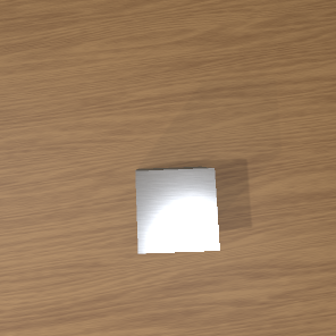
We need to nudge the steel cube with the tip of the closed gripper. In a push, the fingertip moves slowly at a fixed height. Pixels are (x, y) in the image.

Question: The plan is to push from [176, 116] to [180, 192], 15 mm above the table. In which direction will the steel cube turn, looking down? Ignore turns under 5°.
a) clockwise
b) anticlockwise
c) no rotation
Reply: a
